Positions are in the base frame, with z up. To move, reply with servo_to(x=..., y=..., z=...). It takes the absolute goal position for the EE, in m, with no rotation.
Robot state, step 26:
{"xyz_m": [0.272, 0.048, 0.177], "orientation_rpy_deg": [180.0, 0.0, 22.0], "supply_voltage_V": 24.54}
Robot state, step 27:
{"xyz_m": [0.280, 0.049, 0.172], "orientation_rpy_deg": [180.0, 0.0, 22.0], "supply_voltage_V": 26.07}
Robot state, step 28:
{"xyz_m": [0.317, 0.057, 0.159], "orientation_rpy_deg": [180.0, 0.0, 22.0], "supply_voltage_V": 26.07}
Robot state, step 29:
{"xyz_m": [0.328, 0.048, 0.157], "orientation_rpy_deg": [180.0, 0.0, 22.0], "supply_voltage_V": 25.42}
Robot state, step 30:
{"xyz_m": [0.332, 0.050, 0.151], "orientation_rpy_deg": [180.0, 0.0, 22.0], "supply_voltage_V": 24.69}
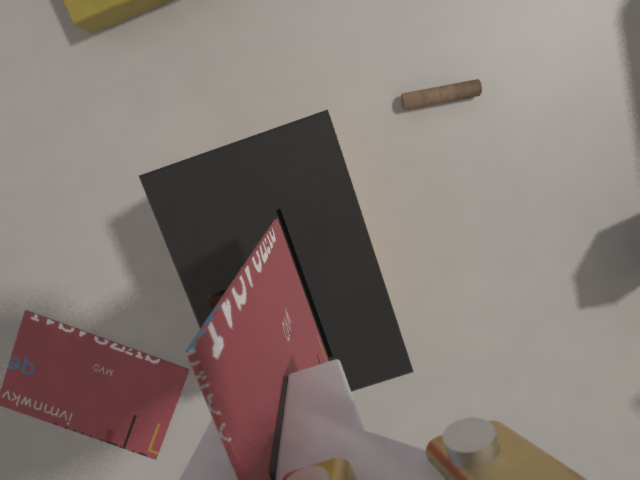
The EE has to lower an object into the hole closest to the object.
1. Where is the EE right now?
[0.332, 0.050, 0.151]

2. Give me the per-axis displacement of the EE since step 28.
[0.015, -0.007, -0.008]

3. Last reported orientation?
[180.0, 0.0, 22.0]
